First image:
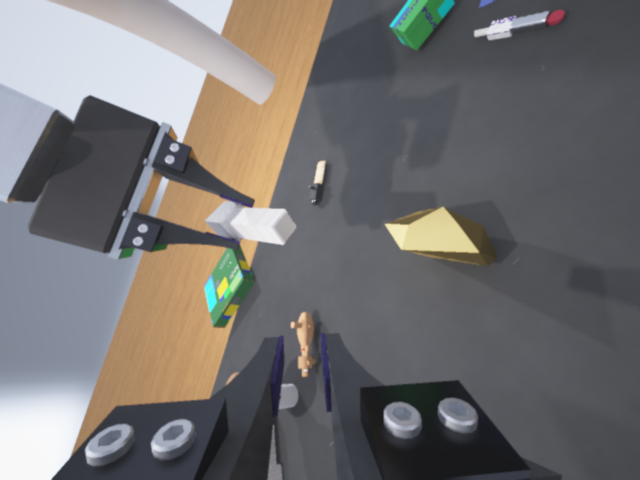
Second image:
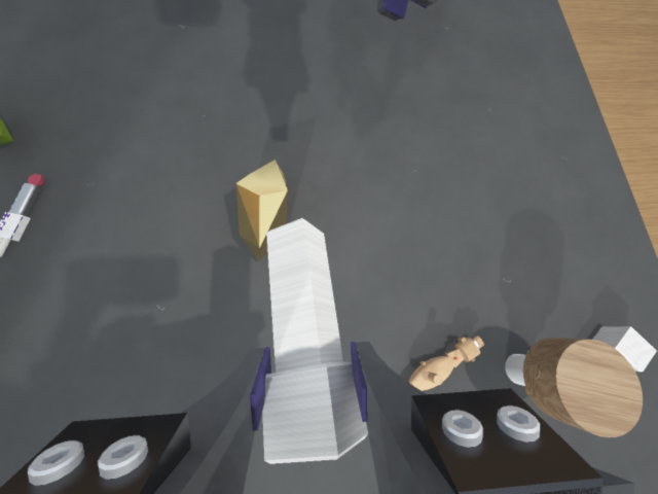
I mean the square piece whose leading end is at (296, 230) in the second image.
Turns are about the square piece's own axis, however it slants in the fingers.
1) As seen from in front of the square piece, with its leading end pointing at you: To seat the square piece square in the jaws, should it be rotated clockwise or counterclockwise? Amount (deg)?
counterclockwise, 28°
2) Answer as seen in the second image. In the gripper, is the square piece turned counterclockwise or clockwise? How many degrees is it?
counterclockwise, 28°
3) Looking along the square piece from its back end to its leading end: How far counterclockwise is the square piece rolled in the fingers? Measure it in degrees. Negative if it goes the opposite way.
+28
